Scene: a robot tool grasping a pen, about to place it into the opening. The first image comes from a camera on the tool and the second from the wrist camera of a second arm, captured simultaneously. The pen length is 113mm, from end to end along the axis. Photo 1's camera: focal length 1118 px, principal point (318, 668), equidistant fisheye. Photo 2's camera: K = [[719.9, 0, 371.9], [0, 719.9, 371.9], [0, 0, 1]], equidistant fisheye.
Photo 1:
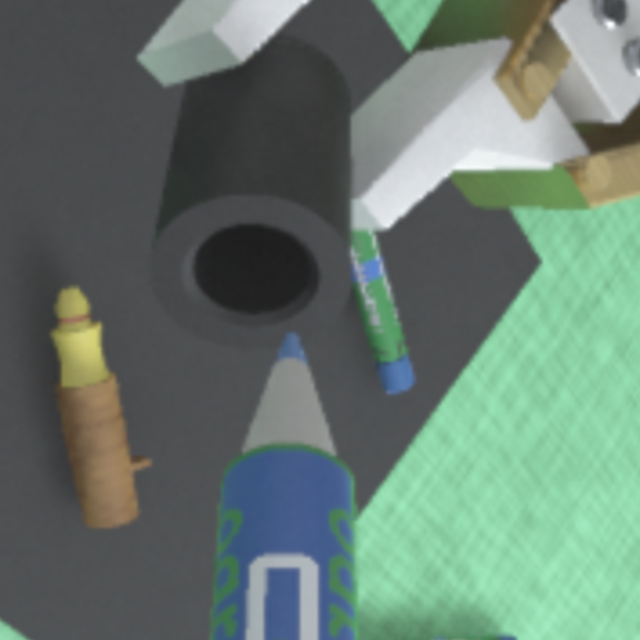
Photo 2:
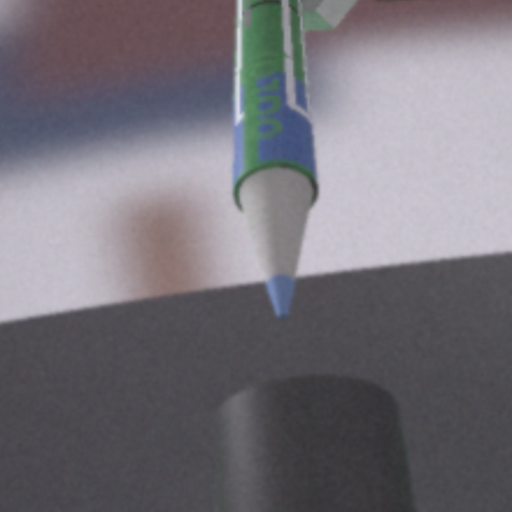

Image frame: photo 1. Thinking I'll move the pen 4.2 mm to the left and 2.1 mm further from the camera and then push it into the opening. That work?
Yes. It's already straight, so go ahead.
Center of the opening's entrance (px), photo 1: (250, 276)
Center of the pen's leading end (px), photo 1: (291, 337)
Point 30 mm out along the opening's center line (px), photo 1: (231, 510)
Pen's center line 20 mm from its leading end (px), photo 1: (287, 502)
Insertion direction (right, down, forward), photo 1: [0.01, -0.86, 0.51]
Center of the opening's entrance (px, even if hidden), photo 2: (306, 423)
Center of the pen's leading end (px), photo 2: (282, 316)
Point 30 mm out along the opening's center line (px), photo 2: (287, 216)
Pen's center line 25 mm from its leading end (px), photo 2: (274, 158)
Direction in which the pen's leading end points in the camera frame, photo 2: [0.12, 0.87, -0.48]
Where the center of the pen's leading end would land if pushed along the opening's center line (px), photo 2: (289, 404)
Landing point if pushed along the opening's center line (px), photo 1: (295, 262)
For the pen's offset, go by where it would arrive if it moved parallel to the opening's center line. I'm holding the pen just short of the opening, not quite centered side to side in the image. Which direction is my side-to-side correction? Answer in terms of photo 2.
Rightward.
